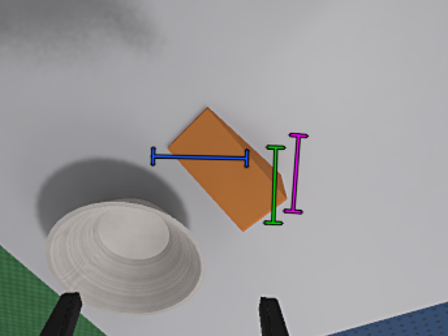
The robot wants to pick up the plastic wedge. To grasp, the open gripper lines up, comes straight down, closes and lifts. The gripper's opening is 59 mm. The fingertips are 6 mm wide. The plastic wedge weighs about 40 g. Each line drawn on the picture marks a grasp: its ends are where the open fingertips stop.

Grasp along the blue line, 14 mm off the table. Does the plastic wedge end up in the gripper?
No
